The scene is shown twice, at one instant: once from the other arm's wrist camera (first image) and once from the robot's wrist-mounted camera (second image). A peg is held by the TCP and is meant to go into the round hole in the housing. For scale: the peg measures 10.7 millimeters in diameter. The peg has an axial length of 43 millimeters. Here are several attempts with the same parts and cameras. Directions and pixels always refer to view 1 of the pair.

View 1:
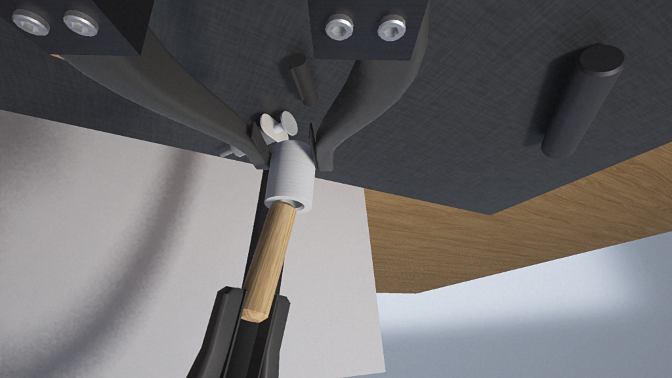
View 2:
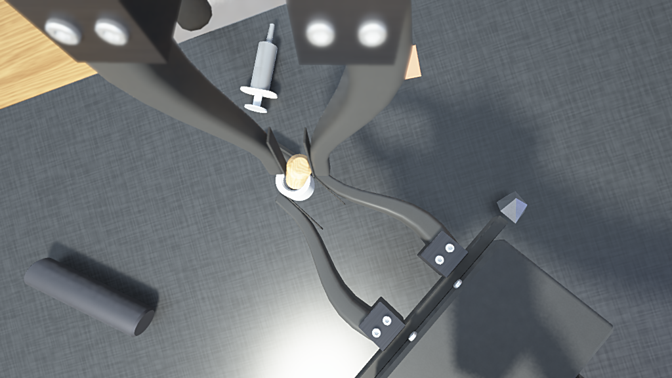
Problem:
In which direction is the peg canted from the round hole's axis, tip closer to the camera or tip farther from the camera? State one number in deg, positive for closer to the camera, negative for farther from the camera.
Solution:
-7.3
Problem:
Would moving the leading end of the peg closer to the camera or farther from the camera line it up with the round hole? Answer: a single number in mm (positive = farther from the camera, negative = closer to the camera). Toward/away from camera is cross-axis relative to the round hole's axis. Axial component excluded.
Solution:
1.0
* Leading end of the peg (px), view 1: (284, 206)
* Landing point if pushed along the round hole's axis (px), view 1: (284, 204)
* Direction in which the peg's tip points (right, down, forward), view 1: [0.17, -0.82, 0.55]

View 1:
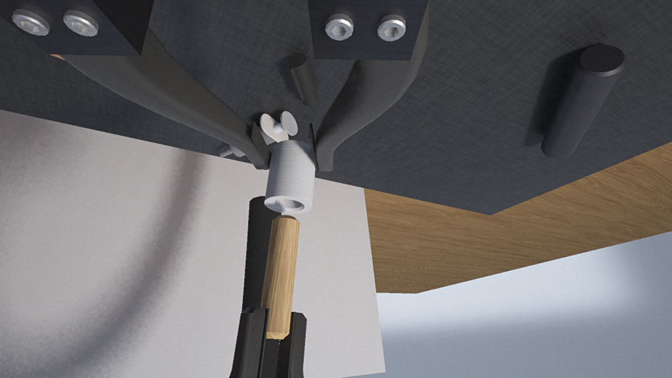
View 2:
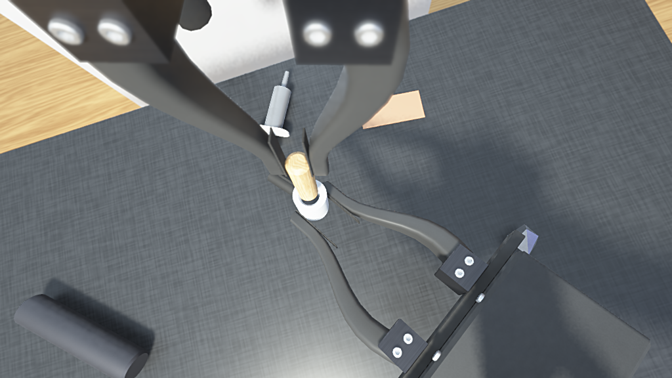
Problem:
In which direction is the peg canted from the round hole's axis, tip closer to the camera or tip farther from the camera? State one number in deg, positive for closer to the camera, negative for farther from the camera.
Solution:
0.0
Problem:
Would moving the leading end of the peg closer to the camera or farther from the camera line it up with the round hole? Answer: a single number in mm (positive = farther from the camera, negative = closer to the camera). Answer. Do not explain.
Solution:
0.0
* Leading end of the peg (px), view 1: (286, 218)
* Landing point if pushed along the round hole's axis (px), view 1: (288, 205)
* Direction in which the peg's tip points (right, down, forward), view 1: [0.05, -0.90, 0.42]
